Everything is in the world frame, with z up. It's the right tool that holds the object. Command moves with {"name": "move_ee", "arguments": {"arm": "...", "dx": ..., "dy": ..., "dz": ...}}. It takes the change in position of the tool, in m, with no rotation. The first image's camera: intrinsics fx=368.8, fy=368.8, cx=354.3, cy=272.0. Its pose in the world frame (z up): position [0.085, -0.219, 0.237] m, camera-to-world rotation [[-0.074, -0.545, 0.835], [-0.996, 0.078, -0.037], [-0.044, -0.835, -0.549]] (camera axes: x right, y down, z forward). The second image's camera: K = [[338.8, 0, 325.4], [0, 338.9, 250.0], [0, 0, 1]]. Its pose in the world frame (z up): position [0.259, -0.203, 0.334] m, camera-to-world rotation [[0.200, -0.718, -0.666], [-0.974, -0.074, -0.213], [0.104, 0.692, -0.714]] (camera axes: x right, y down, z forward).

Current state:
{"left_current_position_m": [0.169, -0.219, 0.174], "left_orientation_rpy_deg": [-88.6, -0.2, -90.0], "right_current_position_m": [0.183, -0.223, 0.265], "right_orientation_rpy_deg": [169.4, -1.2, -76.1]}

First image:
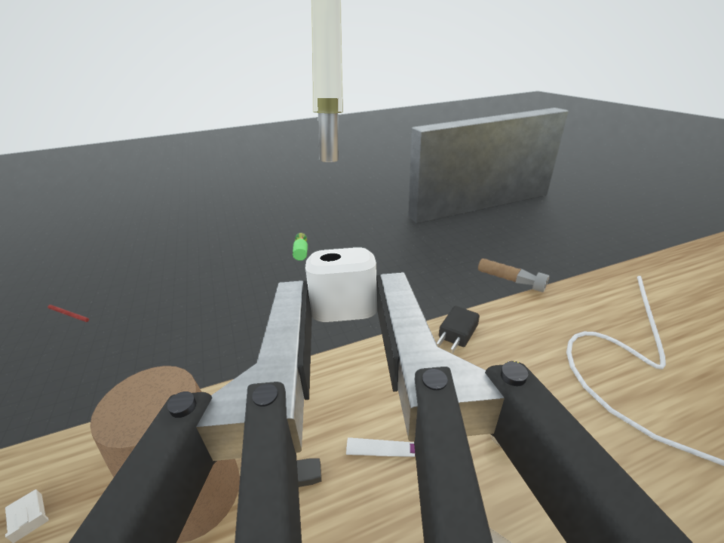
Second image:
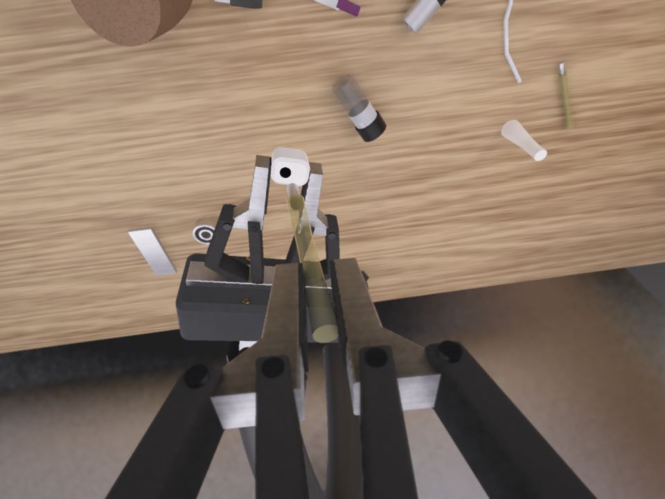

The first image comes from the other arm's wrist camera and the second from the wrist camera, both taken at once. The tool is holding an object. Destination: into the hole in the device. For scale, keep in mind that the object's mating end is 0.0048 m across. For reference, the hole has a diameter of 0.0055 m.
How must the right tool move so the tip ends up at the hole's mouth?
{"name": "move_ee", "arguments": {"arm": "right", "dx": -0.007, "dy": 0.002, "dz": -0.024}}
